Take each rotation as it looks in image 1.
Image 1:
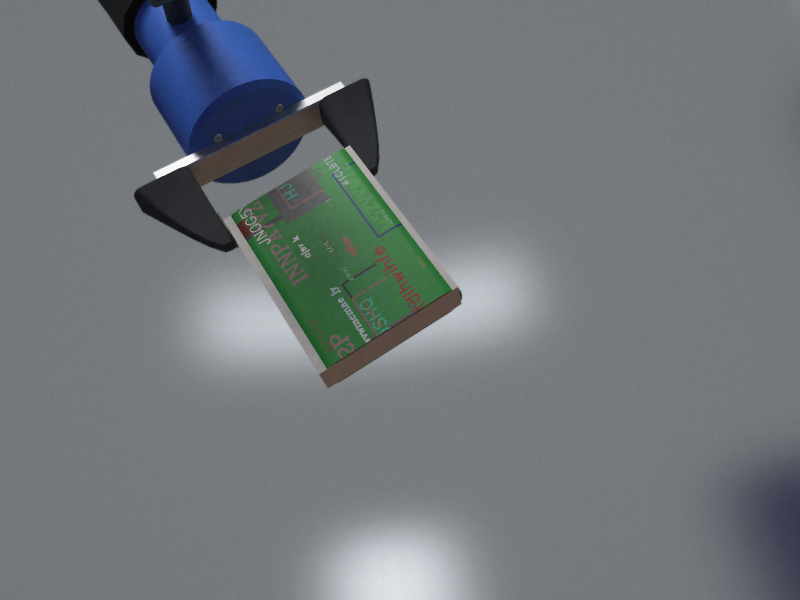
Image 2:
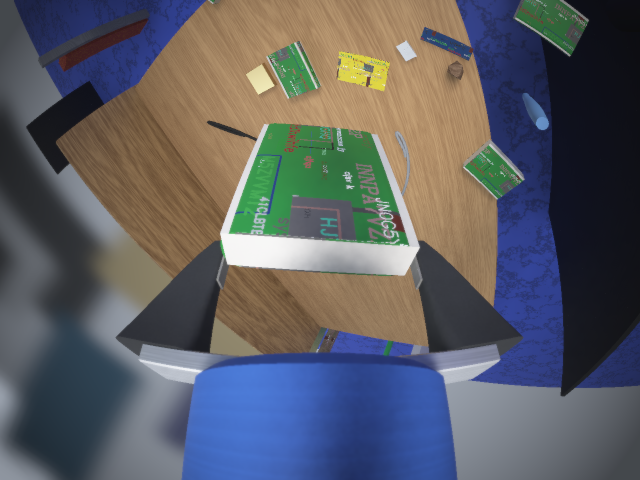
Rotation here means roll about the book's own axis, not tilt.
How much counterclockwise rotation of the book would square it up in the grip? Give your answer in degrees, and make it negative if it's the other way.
-6
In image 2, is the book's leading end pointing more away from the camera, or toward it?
away
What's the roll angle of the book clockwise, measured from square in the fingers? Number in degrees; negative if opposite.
-6
